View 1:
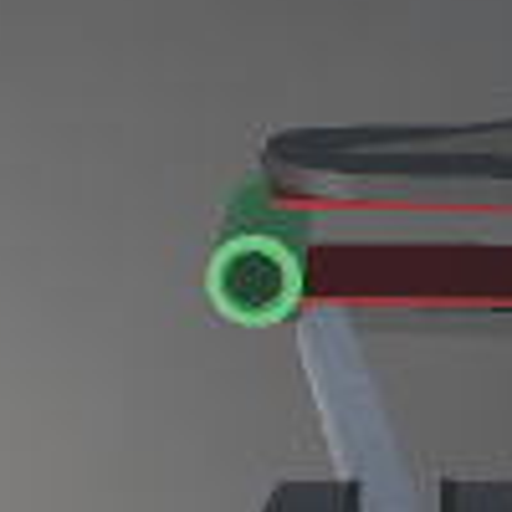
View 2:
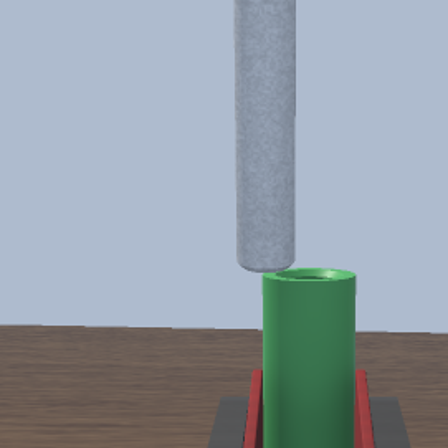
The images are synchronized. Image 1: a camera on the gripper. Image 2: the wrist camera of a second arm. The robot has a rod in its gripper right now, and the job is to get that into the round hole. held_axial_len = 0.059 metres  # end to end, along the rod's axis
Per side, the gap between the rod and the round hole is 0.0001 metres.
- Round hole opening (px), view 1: (254, 280)
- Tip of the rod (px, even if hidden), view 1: (322, 329)
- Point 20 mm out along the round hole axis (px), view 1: (240, 350)
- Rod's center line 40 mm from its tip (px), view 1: (377, 490)
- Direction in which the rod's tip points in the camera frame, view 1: [-0.15, -0.42, 0.90]
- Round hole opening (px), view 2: (309, 274)
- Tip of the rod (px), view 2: (265, 266)
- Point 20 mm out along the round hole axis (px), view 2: (309, 65)
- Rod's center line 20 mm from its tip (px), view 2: (265, 45)
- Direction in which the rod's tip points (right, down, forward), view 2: [-0.01, 0.94, 0.35]
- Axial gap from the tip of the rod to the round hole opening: 1.7 mm
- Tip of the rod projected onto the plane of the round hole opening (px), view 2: (265, 284)
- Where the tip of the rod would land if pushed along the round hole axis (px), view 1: (323, 324)
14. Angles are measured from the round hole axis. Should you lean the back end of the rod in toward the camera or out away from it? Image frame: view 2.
away
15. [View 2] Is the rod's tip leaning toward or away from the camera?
It's leaning away from the camera.
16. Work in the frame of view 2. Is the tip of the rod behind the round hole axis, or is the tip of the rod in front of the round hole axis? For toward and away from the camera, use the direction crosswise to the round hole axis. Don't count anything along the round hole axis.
In front
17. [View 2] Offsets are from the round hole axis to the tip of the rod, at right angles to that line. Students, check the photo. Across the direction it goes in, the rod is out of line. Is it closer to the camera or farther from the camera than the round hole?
Closer
